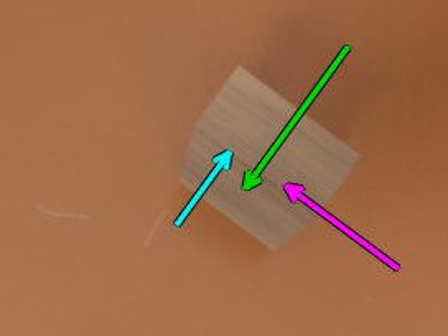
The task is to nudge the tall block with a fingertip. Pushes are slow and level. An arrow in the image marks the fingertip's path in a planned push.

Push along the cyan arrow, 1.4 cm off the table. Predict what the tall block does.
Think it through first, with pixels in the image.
The push goes from (177, 223) to (228, 153).
In the image, it goes mostly up.
The center of mass is at (258, 169). Projected to the push's height, it's at (250, 182).
The push's line passes left of the center of mass.
Pushing up, left of the center of mass, turns it clockwise.
Answer: It slides, and turns clockwise by about 25° (seen from above).
